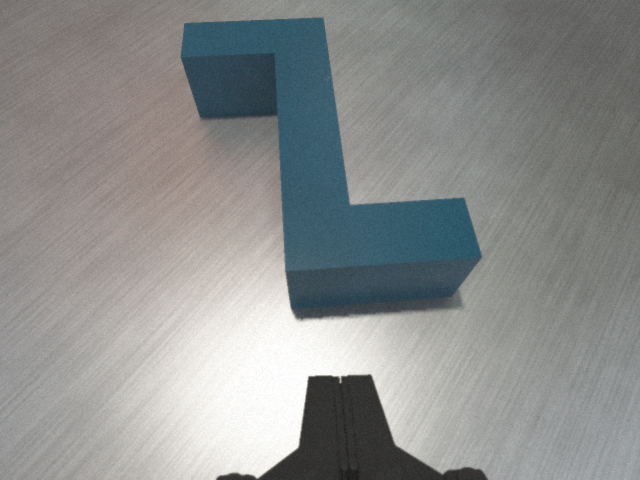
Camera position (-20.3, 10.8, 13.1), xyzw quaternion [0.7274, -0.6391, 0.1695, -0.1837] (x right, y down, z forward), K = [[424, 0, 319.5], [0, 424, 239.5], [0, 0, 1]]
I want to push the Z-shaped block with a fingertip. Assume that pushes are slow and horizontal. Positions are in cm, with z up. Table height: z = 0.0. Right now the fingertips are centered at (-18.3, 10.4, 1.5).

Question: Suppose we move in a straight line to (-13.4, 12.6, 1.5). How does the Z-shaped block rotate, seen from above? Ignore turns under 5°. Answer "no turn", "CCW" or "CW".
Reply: CW

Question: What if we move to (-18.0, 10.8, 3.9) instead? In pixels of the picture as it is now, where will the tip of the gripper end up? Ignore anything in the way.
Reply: (330, 353)

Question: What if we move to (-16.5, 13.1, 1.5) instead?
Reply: (250, 314)
